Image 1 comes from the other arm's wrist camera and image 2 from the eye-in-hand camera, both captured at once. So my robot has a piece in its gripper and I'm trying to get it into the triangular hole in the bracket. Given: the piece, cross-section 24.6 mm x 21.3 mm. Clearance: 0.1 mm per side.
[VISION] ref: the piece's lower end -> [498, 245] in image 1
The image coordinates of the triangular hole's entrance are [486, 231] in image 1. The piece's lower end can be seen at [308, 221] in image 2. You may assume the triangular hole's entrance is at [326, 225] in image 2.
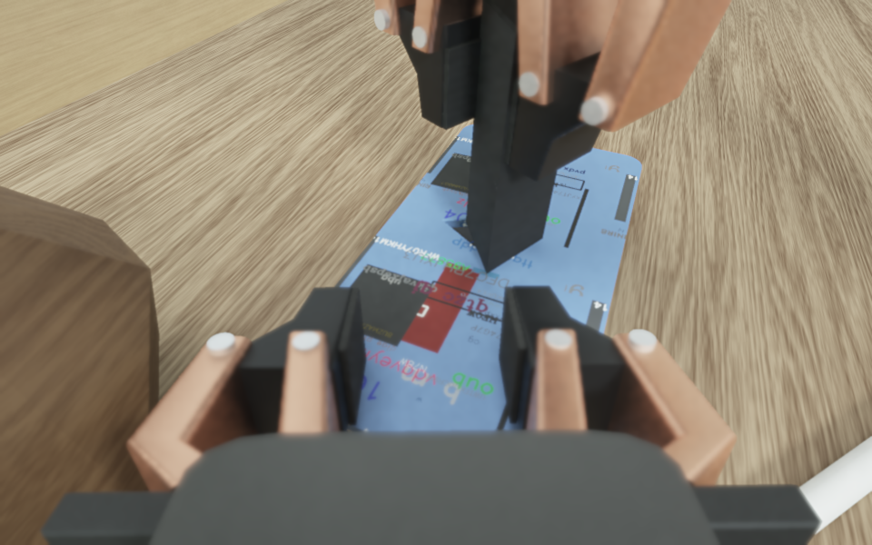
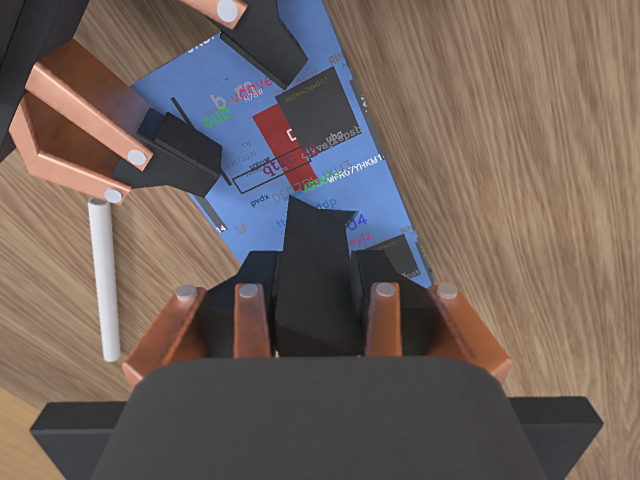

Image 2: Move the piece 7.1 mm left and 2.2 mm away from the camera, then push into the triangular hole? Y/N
No. That move goes the wrong way. Twist the piece 26° counterclockwise, as seen from its tail end. Shift the piece 7.1 mm right and 2.2 mm away from the camera. Then guide it straight in.
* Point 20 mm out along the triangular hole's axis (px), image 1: [492, 177]
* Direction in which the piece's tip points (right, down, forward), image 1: [-0.02, 0.73, 0.69]
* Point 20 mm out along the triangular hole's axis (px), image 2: [328, 254]
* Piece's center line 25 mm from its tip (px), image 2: [308, 258]
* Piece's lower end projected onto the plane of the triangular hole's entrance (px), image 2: [308, 221]
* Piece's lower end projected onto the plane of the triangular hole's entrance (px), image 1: [497, 246]
